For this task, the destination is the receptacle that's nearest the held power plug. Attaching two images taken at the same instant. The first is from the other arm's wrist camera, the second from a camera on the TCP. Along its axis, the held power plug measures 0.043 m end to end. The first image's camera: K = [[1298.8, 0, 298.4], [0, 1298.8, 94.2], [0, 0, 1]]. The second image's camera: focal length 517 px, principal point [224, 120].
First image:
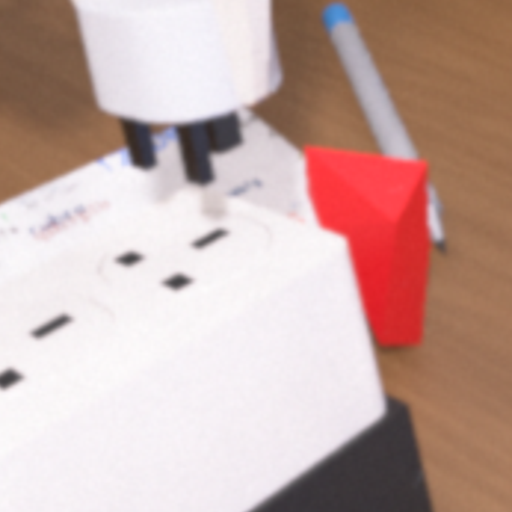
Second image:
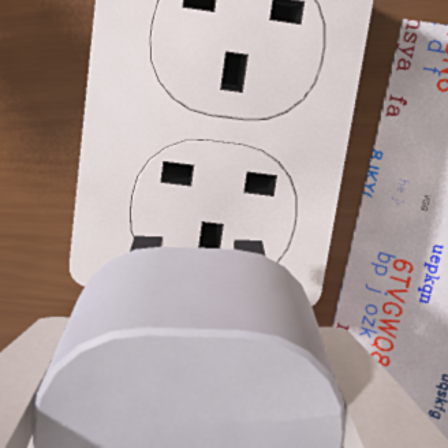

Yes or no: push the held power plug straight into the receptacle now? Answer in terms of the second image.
No. Swing the held power plug's back end 4° to the near side, pivoting on its leading end. Roll it 5° clockwise, as seen from its back end. Move the held power plug 4.7 mm right and 9.2 mm to the near side. Then guide it straight in.
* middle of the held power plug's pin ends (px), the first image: [203, 160]
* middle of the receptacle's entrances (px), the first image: [185, 252]
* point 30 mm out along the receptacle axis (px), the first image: [152, 141]
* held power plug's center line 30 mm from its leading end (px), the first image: [178, 41]
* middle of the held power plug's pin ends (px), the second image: [196, 283]
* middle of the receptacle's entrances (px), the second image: [214, 213]
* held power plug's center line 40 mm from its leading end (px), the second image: [191, 424]
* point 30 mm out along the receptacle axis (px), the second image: [217, 261]
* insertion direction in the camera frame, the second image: [-0.04, -0.15, 0.99]
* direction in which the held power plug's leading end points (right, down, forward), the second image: [-0.03, -0.22, 0.97]
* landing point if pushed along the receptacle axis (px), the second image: [197, 247]
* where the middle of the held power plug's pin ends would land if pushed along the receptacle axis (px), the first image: [224, 237]
